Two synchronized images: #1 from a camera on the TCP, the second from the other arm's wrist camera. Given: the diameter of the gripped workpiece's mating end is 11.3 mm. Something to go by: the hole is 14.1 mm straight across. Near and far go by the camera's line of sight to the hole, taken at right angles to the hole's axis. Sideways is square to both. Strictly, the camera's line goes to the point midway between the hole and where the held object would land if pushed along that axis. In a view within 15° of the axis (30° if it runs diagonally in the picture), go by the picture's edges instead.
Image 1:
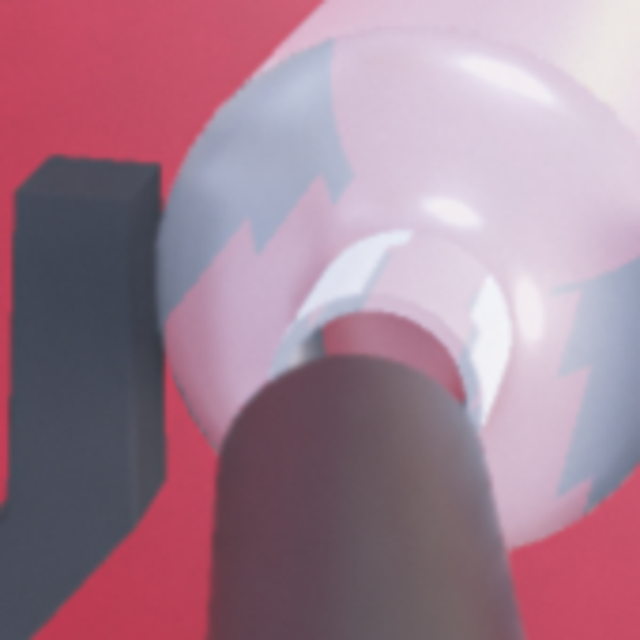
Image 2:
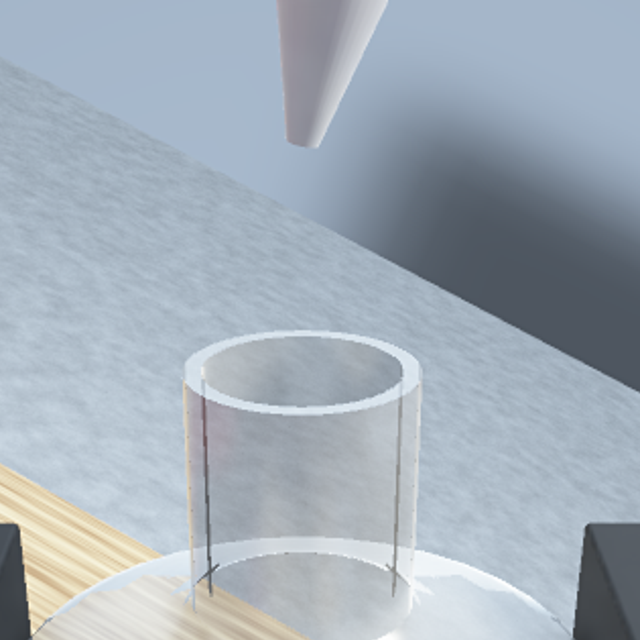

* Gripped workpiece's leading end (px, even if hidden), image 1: (345, 395)
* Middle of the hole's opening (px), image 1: (375, 400)
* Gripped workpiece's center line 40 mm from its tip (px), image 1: (363, 623)
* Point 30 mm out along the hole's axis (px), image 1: (304, 543)
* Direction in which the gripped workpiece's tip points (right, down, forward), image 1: [-0.08, -0.47, 0.88]
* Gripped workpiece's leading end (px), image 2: (302, 143)
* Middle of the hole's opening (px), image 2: (302, 369)
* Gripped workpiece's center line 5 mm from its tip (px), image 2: (316, 67)
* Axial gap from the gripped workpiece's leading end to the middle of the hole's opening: 14.4 mm
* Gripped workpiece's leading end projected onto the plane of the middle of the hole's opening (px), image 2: (302, 345)
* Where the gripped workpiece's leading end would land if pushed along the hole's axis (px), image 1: (377, 335)
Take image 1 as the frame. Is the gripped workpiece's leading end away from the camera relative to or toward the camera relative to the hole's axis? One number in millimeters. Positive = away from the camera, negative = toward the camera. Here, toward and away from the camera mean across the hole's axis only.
-4.7
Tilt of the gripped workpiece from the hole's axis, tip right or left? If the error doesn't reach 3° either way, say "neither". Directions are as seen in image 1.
Left
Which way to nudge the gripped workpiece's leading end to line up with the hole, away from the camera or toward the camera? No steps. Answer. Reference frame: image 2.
Toward
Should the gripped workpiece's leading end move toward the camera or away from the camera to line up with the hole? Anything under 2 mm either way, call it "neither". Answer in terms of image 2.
Toward
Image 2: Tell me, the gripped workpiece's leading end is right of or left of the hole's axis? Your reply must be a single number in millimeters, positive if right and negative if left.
0.0
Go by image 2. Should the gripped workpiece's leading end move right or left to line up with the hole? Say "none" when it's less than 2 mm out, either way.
none
